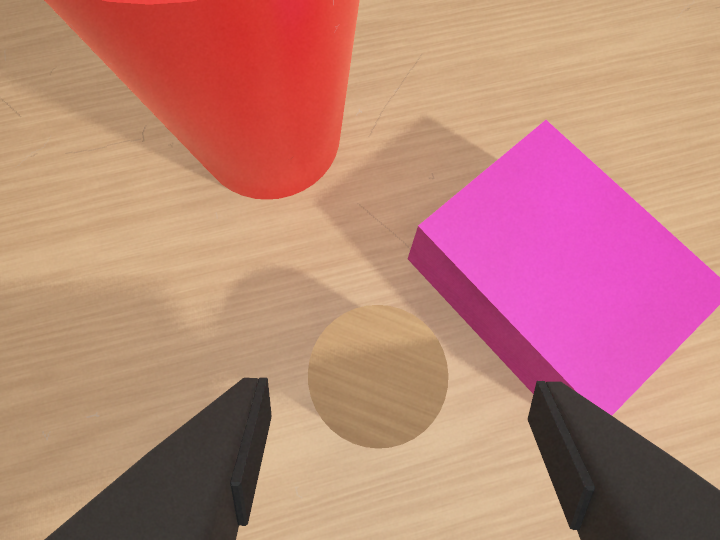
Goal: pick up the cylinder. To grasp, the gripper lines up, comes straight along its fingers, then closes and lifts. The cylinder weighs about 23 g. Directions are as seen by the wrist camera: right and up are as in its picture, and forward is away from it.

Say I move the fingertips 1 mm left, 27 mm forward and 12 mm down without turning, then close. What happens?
It's held firmly, and lifts cleanly.
